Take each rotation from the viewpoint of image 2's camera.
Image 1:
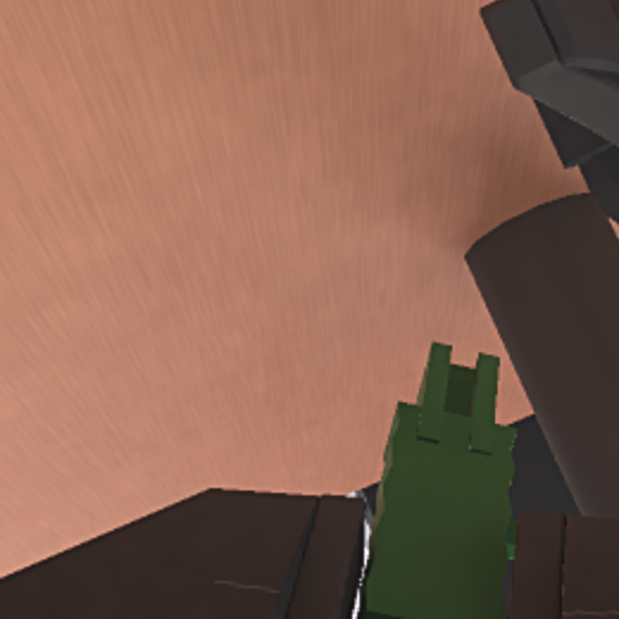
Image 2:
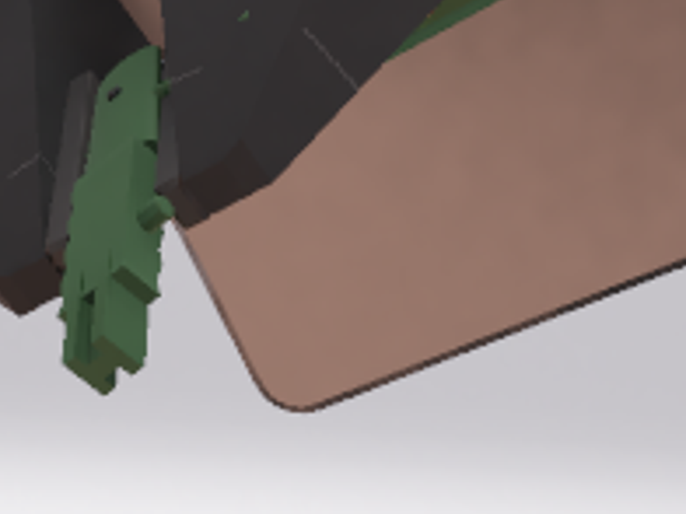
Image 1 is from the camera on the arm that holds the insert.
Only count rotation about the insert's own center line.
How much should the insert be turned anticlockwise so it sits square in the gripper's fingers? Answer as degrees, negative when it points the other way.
-11
